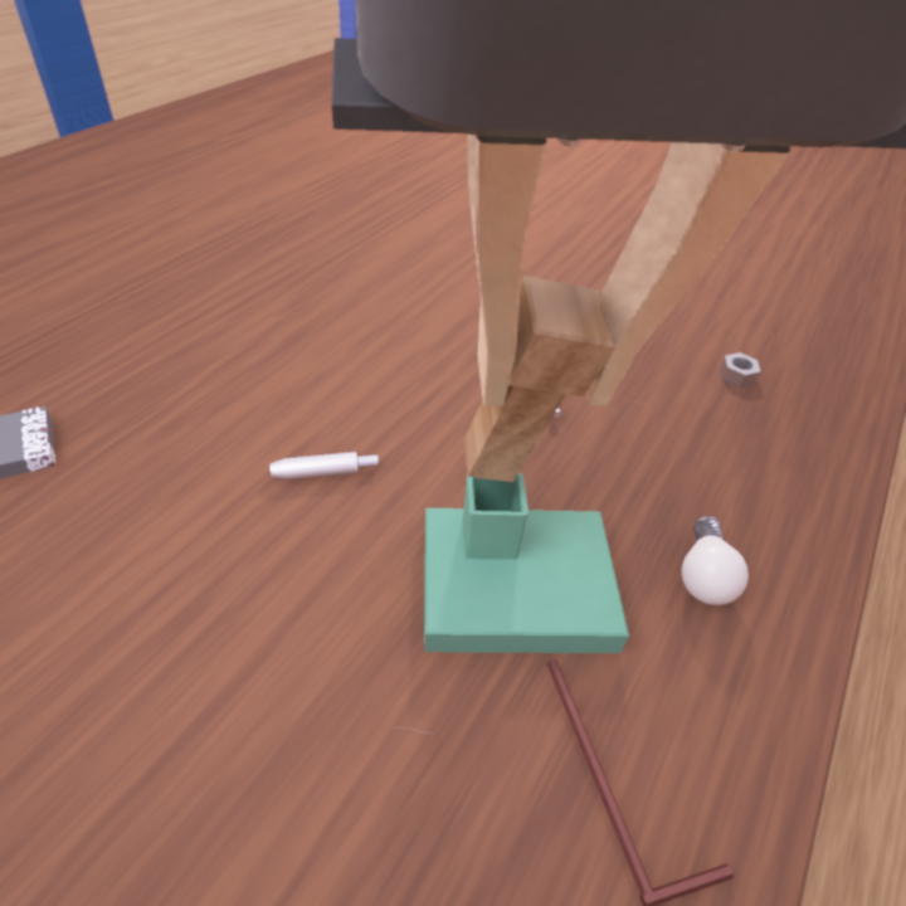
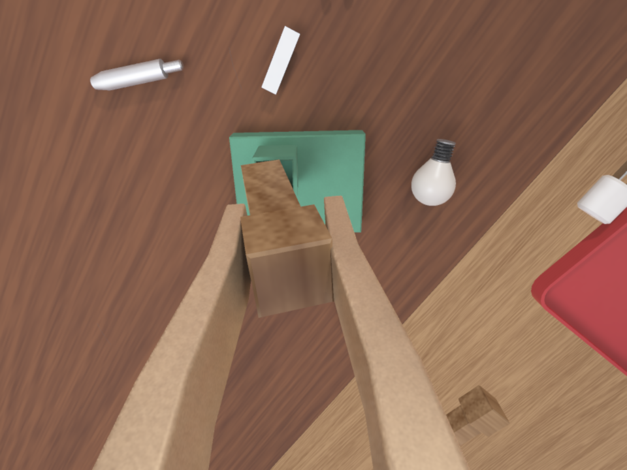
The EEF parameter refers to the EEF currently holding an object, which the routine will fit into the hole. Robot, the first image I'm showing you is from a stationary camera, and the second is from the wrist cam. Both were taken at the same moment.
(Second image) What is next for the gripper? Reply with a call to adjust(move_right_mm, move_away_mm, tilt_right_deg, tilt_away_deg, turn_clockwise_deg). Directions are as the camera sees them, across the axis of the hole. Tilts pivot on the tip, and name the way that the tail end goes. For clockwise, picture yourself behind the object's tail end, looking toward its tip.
adjust(5.7, 2.0, -14, -3, 3)
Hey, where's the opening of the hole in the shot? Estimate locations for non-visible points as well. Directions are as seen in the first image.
(497, 492)
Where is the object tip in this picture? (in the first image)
(488, 459)
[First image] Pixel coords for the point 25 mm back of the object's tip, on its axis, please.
(510, 420)
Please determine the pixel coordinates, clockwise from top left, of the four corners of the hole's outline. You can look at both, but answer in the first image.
(473, 475), (517, 476), (522, 510), (475, 509)
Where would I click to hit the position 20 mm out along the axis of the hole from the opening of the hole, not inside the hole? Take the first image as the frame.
(502, 458)
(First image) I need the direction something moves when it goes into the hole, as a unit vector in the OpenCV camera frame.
[-0.06, 0.70, 0.71]
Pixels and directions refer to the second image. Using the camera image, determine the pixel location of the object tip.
(262, 180)
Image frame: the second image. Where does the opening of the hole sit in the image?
(275, 178)
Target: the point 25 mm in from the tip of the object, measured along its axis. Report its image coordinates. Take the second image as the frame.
(270, 203)
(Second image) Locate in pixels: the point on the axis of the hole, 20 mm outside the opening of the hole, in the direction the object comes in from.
(272, 190)
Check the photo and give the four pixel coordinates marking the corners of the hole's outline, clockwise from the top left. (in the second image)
(255, 161), (291, 160), (293, 194), (258, 195)
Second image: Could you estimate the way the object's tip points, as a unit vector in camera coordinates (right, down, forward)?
[-0.24, -0.53, 0.82]
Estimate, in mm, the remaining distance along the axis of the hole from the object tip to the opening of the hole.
15.0 mm
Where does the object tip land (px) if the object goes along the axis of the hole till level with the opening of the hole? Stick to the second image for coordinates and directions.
(265, 171)
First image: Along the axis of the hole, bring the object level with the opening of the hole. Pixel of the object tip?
(485, 485)
